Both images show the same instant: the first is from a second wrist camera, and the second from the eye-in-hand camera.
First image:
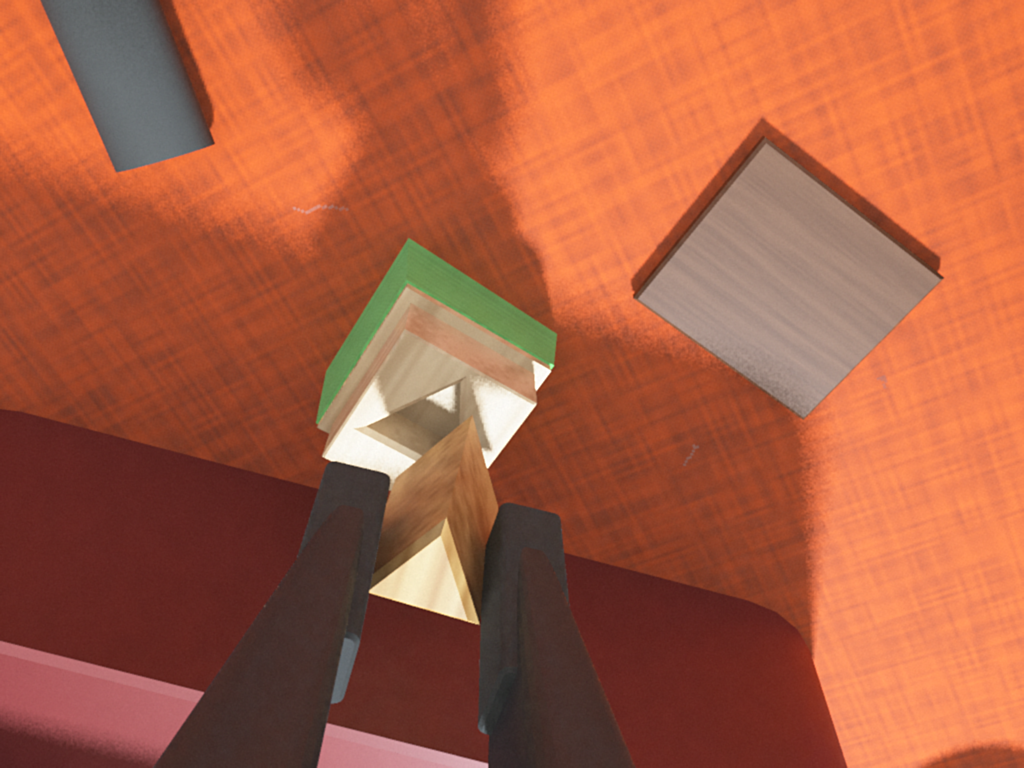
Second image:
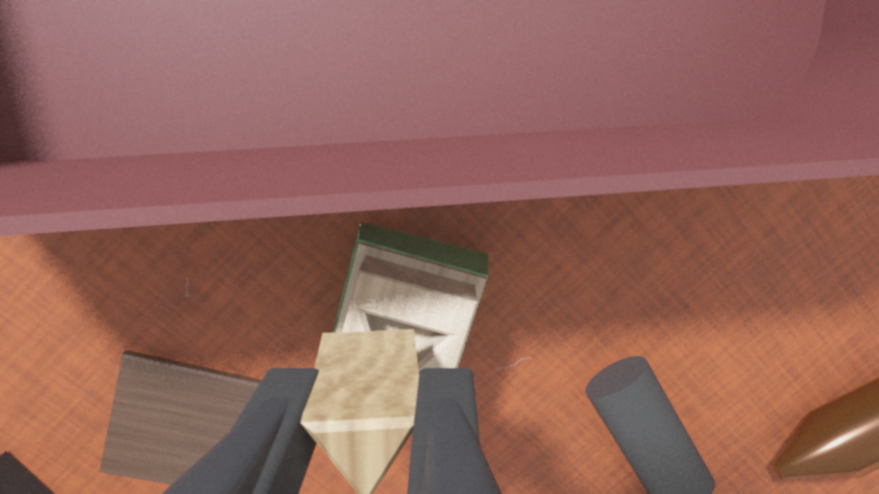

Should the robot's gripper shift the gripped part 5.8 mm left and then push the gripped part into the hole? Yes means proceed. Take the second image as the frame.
No. That move goes the wrong way. Swing the gripped part's back end 6° left, pivoting on its leading end. Twist it 16° clockwise, as seen from its back end. Shift the gripped part 5.8 mm right. Then push it straight in.
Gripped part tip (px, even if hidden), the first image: [456, 463]
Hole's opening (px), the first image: [427, 431]
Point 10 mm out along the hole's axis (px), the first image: [422, 465]
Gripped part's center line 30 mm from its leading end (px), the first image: [426, 579]
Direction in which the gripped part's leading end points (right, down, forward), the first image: [0.07, -0.42, 0.90]
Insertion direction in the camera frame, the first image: [-0.01, -0.48, 0.88]
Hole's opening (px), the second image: [400, 348]
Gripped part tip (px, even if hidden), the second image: [369, 352]
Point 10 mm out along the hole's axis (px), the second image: [396, 372]
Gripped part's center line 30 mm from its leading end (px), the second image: [363, 450]
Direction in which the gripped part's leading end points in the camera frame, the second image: [-0.10, -0.29, 0.95]
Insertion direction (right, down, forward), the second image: [0.00, -0.26, 0.97]
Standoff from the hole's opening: 4.9 mm
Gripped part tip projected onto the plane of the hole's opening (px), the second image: [372, 341]
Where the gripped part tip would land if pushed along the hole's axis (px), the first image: [457, 447]
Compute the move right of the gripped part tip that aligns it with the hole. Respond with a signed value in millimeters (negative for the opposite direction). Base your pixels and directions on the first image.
-5.3
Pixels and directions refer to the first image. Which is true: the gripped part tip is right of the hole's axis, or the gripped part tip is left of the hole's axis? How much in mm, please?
Right, 5.3 mm
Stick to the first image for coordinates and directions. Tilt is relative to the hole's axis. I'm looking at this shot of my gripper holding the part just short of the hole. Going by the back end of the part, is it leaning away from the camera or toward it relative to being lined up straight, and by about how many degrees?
Toward the camera, 3°
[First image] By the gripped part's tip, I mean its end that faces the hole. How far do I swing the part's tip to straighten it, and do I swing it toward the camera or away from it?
3°, toward the camera
